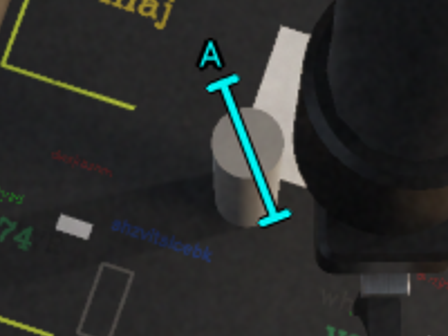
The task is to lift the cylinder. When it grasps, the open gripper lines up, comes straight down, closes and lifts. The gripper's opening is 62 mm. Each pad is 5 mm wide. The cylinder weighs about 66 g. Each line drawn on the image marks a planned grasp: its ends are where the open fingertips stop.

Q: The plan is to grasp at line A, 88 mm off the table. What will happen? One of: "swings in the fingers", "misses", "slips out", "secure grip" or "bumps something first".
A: secure grip
